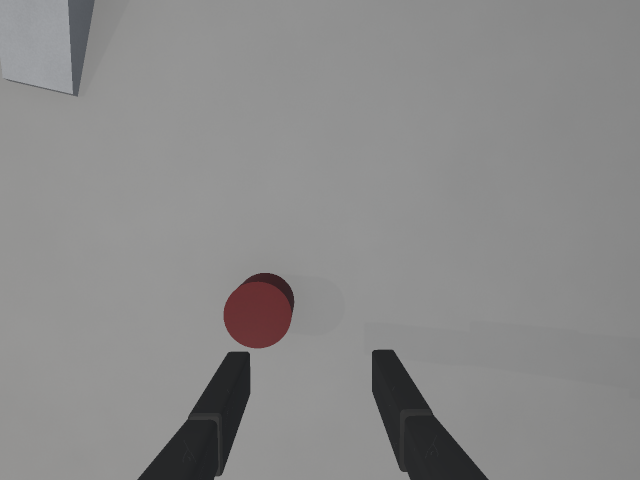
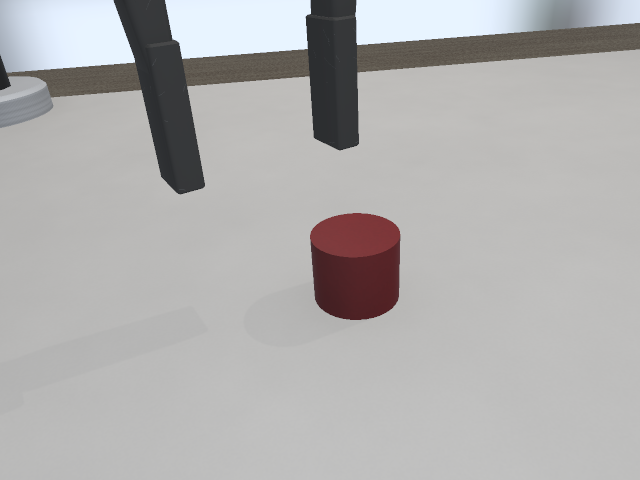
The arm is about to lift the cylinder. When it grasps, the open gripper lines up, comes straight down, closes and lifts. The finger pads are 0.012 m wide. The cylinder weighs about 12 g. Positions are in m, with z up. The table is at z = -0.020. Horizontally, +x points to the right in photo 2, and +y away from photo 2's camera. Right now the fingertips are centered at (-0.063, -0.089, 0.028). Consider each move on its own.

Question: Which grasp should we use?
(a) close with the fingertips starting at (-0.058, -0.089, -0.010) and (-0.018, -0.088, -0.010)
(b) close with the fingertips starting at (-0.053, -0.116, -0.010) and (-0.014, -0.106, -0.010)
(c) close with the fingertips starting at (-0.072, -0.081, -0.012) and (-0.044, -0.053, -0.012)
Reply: (a)

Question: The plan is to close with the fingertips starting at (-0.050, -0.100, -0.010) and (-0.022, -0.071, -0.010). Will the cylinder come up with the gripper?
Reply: Yes

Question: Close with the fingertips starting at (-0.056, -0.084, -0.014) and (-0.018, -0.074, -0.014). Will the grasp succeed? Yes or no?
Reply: Yes

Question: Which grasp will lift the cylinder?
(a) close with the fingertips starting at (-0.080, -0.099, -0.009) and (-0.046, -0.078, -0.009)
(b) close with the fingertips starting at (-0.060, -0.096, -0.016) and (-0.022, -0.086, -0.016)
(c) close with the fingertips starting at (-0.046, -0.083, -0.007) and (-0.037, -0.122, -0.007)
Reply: (b)
